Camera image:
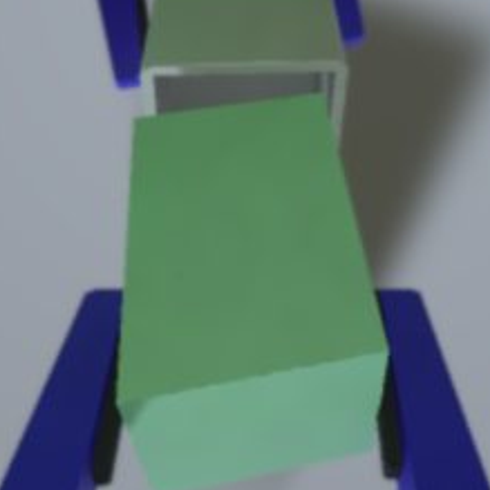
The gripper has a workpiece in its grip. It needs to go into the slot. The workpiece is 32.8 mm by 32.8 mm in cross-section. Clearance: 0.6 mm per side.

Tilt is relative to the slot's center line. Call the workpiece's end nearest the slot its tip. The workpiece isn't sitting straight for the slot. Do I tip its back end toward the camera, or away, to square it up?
Toward

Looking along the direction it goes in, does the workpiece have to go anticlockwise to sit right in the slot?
No

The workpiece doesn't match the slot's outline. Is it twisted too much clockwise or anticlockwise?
anticlockwise

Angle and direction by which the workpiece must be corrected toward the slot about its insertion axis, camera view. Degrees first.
4° clockwise

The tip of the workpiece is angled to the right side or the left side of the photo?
It is angled to the left side.

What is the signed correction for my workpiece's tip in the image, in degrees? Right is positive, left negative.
5°

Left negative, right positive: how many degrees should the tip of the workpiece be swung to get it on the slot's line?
5°

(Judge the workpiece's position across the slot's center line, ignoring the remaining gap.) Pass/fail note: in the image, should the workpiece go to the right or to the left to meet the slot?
To the right

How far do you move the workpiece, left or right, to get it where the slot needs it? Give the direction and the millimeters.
1.8 mm right

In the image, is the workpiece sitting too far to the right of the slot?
No

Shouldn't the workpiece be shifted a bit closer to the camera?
No

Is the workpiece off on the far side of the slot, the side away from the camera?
No

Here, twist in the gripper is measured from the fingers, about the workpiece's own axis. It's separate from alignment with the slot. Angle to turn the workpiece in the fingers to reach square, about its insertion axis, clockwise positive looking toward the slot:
+4°

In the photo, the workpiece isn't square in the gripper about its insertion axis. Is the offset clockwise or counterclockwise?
Counterclockwise
